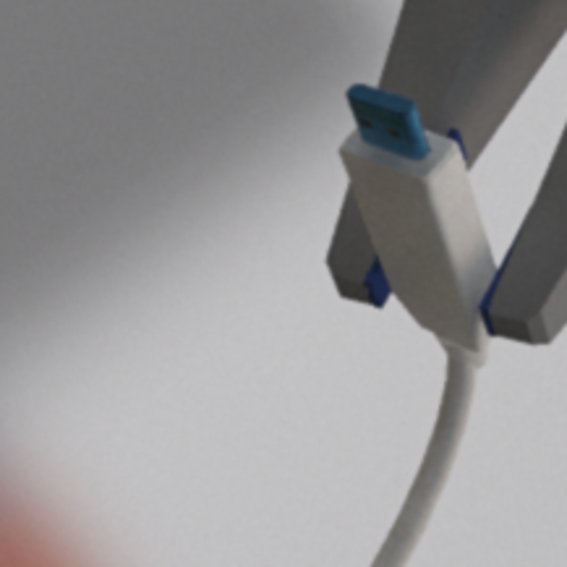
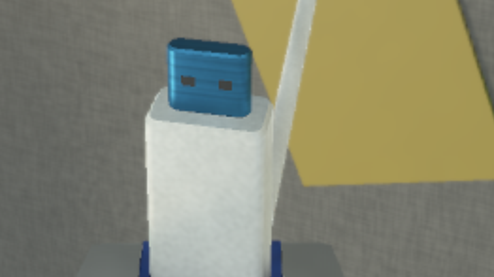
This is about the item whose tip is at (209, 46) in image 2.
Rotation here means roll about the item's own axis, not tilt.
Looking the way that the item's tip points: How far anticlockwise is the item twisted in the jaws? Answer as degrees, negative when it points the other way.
11
